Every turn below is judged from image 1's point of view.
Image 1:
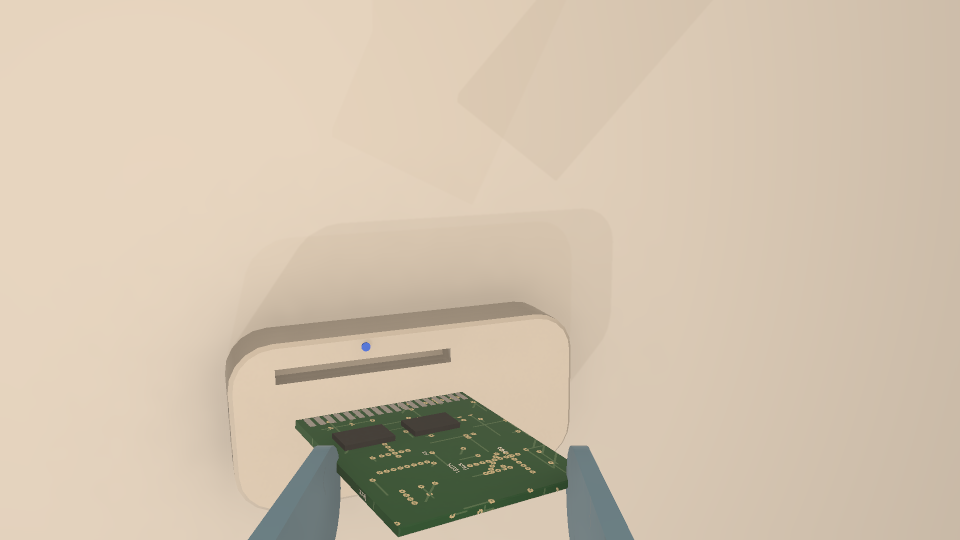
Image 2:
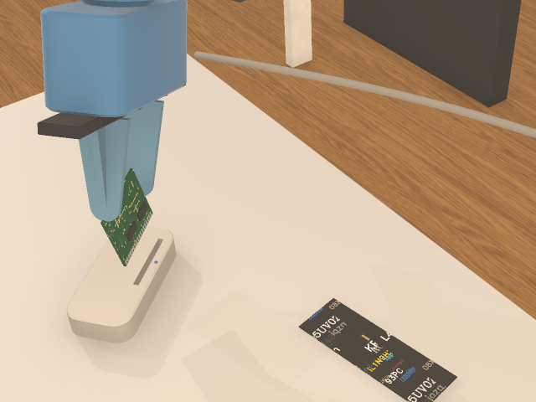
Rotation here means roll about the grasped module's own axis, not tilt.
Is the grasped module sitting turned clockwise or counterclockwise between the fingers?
Clockwise
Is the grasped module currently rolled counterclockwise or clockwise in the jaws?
Clockwise
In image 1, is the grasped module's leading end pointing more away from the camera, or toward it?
Away
